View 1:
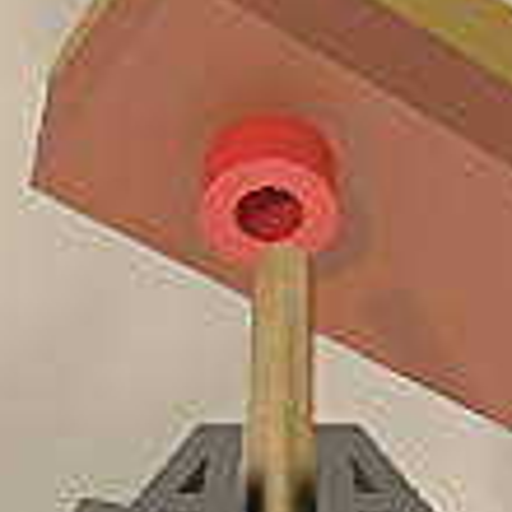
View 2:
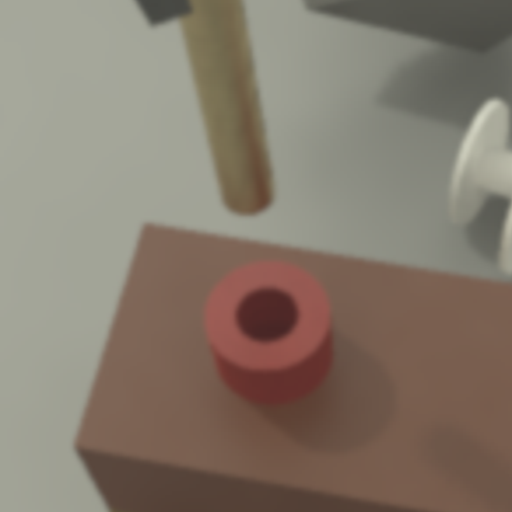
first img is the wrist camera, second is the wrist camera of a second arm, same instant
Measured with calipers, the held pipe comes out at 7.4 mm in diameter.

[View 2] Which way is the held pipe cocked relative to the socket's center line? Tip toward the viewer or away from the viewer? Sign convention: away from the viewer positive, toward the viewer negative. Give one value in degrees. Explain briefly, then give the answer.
If it were straight, the held pipe would be seen about 39° from end-on
It's seen about 40° from end-on
Its back end leans 40 - 39 = 1° away from the viewer, so its tip points toward the viewer
So: -1

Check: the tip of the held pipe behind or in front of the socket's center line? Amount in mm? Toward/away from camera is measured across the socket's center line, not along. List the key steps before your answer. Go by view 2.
View 2: tip at (248, 193), socket at (267, 314)
View 1: tip at (282, 268), socket at (268, 214)
Let g be the gap along the axis, d the offset away from view 2's camera, and s the offset to the right in view 2
s ≈ 0.4 mm
In view 2 it looks 15.9 mm out along the axis: 0.55 g + 0.84 d = 15.9
In view 1 it looks 6.5 mm out along the axis: 0.62 g - 0.77 d + 0.16 s = 6.5
Solving: g = 18.7 mm, d = 6.7 mm
So: 6.7 mm behind

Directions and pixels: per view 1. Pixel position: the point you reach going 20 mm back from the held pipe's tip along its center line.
(281, 379)

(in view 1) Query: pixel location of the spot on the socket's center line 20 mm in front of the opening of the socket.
(268, 315)

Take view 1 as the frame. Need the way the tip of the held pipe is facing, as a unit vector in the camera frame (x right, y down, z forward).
[0.01, -0.65, 0.76]

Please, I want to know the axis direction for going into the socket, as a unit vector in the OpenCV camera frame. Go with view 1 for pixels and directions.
[0.00, -0.68, 0.74]

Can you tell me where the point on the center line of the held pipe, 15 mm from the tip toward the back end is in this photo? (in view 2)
(231, 110)

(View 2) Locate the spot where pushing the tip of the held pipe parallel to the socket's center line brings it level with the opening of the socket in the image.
(263, 275)

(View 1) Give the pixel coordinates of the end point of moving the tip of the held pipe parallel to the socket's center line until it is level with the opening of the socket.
(282, 175)
